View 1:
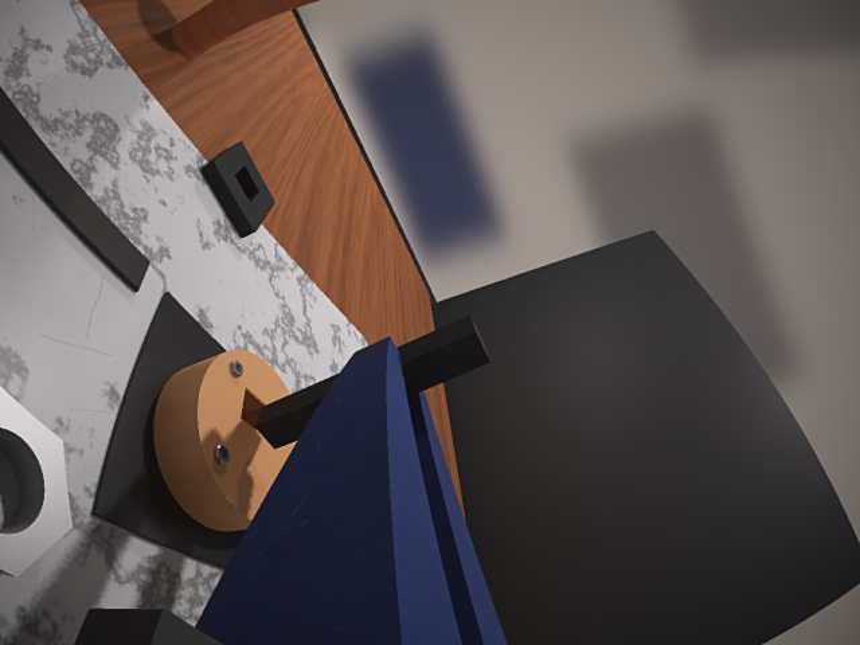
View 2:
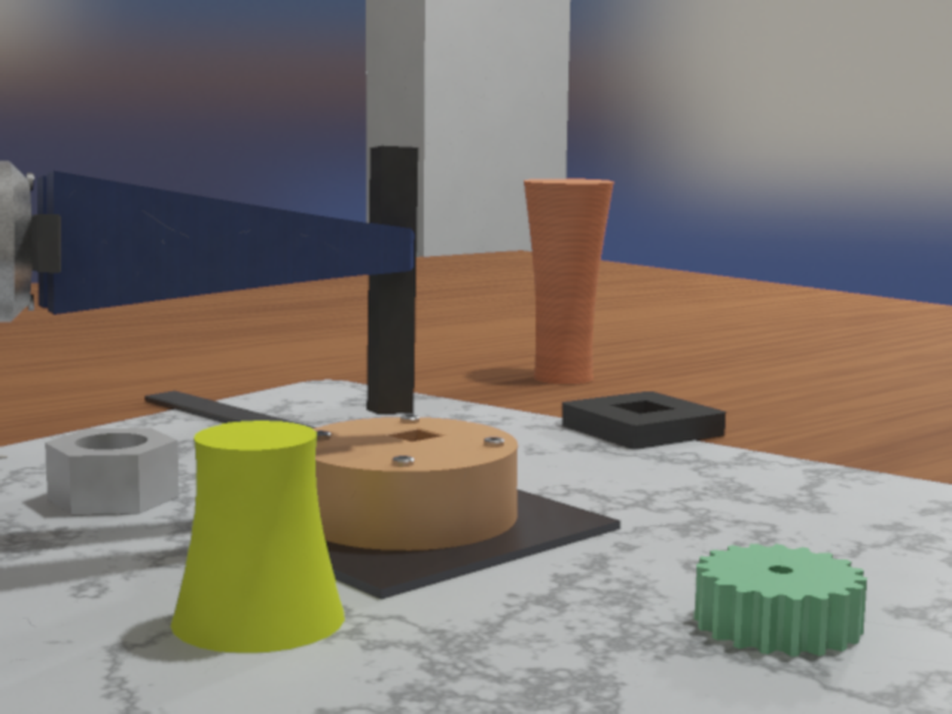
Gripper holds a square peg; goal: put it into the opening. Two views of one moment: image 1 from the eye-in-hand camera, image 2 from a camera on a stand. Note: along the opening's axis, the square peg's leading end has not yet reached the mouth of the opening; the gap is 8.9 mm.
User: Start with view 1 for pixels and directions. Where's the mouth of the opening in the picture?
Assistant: x=254, y=411
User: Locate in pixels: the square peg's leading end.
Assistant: x=268, y=427
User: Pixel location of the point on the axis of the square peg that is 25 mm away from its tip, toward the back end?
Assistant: x=322, y=405
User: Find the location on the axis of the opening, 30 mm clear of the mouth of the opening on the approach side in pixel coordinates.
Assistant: x=317, y=392
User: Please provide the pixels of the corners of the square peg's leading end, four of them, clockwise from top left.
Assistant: x=263, y=406, x=281, y=428, x=274, y=449, x=254, y=426
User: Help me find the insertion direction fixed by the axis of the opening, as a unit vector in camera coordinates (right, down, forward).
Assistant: [-0.94, 0.32, 0.16]
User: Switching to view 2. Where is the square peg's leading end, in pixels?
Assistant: x=390, y=412
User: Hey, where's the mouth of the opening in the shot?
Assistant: x=414, y=434
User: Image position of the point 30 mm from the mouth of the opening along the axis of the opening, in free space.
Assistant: x=415, y=345
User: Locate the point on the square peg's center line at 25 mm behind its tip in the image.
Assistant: x=391, y=335
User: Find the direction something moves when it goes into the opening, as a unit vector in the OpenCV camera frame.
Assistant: [-0.01, 0.98, 0.18]
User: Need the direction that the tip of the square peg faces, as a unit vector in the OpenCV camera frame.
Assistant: [-0.02, 1.00, 0.08]
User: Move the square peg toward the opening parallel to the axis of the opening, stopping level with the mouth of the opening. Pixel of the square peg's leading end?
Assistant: x=389, y=438
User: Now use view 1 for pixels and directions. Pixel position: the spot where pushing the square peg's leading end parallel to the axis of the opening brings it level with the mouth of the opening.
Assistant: x=250, y=432
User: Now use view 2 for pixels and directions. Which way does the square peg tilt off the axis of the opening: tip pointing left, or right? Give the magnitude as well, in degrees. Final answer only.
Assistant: 1° left
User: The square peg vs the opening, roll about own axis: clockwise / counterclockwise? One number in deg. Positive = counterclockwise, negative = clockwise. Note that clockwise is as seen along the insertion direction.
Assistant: -20
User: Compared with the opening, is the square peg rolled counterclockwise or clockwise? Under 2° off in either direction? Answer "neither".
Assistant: clockwise
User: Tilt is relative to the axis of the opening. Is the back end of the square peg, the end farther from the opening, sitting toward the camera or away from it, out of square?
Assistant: Away from it
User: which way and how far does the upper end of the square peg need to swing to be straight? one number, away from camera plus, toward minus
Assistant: -5°
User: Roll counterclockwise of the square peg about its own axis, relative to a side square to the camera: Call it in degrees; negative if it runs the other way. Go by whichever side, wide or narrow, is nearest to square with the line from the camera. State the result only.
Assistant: 19
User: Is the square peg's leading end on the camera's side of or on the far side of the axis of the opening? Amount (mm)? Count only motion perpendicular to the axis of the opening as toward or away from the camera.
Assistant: 5.8 mm to the camera's side
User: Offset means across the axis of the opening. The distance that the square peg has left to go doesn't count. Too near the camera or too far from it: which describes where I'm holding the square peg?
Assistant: Too near the camera.
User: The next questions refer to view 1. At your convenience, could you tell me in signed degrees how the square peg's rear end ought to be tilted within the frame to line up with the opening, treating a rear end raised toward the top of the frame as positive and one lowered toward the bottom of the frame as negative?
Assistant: -6°
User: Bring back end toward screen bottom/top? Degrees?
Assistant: Toward screen bottom, 6°
